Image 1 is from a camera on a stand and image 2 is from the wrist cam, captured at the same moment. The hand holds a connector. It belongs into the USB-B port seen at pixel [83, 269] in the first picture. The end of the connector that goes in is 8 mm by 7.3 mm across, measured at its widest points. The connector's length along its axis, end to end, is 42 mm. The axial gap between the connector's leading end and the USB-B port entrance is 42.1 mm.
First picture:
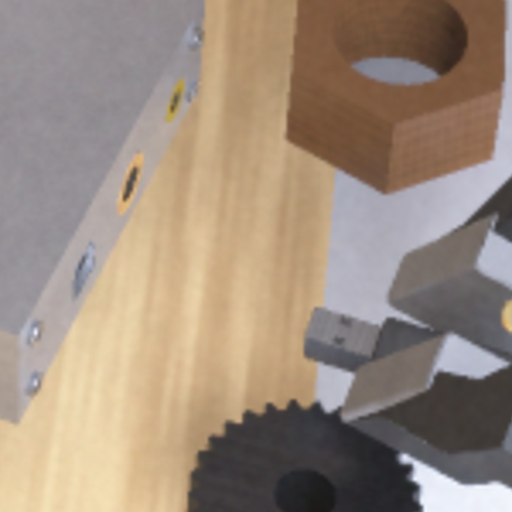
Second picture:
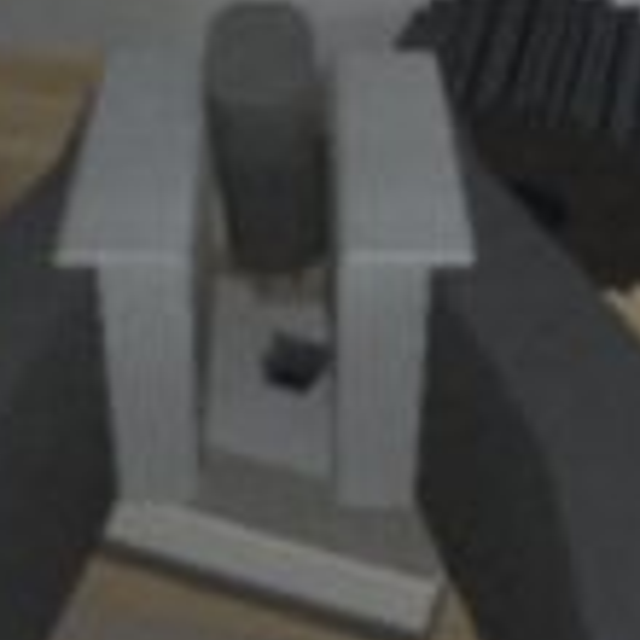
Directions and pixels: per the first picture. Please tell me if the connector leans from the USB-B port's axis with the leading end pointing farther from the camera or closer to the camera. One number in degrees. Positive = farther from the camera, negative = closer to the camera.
0

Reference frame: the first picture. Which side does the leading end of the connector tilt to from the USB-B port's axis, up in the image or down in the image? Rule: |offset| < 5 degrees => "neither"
neither

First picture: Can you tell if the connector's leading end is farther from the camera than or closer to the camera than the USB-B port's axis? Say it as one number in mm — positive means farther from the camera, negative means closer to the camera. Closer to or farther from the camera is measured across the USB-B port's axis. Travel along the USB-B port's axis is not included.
-7.6

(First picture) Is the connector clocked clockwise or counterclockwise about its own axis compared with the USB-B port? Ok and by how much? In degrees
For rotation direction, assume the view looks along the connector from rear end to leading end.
Counterclockwise, 18 degrees
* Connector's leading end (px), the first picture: [310, 329]
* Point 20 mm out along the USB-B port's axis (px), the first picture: [190, 307]
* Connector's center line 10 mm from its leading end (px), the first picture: [367, 346]
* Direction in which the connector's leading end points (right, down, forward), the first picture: [-0.91, -0.26, 0.32]
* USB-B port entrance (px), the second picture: [292, 364]
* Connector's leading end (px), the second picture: [283, 277]
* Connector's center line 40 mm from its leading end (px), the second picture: [260, 68]
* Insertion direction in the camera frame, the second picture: [0.01, 0.53, 0.85]
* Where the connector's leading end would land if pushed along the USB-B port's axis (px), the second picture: [287, 418]
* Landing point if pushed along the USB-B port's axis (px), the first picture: [80, 248]

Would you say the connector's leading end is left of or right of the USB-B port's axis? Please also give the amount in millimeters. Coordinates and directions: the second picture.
Left, 0.9 mm
